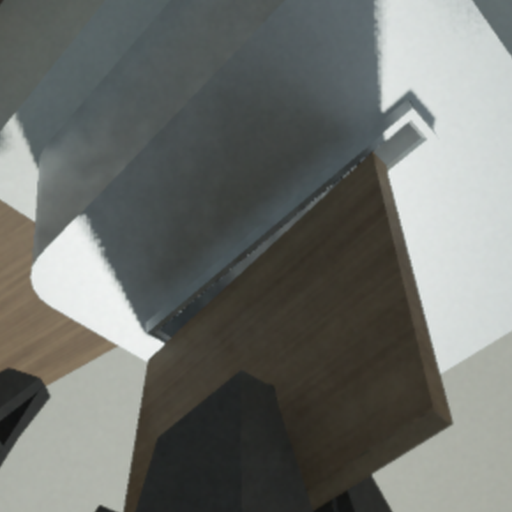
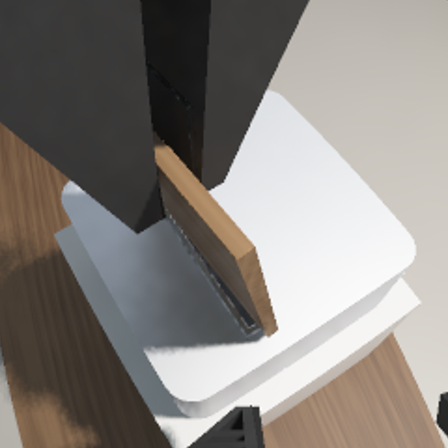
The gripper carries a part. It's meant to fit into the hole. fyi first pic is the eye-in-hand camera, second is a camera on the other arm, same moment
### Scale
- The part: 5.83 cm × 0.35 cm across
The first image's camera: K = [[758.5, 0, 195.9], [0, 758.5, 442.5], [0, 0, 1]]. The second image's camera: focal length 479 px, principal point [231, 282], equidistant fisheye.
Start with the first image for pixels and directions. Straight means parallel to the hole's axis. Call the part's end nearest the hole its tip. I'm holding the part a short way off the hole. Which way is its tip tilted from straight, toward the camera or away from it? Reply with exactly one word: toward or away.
away
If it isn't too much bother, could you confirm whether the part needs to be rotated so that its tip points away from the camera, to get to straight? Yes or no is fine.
No
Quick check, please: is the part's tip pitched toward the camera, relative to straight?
No
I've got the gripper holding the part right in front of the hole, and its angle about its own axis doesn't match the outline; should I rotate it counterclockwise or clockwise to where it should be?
Rotate it 3° clockwise.
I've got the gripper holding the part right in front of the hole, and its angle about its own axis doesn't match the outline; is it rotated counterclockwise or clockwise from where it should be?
It's rotated 3° counterclockwise from where it should be.
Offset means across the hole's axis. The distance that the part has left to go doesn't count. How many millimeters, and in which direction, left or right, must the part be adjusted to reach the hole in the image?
5.1 mm, right
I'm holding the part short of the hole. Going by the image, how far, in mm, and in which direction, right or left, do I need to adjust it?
5.1 mm, right
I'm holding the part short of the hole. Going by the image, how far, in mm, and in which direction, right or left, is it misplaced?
5.1 mm, left
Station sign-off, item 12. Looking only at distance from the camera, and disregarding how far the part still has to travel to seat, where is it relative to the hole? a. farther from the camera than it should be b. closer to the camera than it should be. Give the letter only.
a
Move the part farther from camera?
No
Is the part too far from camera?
Yes
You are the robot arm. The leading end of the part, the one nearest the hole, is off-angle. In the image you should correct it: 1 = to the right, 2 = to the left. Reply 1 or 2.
2
